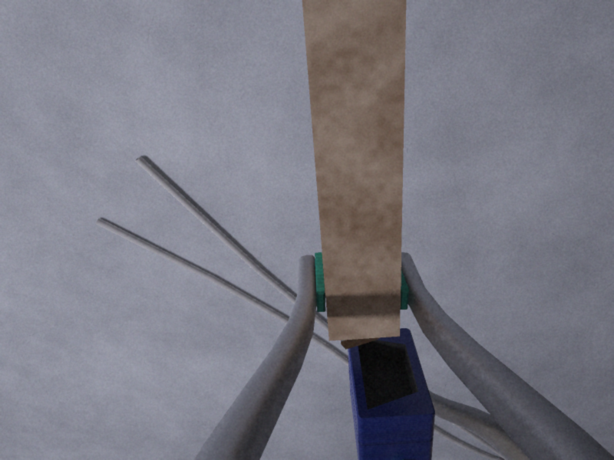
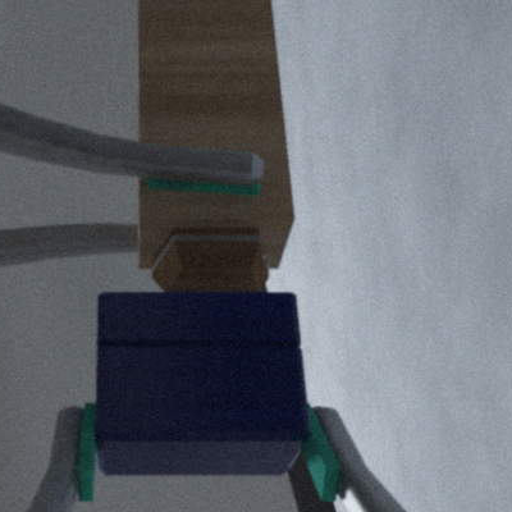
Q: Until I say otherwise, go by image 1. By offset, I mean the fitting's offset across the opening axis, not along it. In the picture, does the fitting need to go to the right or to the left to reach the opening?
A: It needs to go to the right.
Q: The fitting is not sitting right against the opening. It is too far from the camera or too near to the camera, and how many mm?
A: Too far from the camera, by 3.9 mm.
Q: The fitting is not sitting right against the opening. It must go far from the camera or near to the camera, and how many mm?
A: Near to the camera, by 3.9 mm.
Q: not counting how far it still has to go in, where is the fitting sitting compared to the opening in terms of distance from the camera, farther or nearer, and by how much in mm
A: farther, 3.9 mm
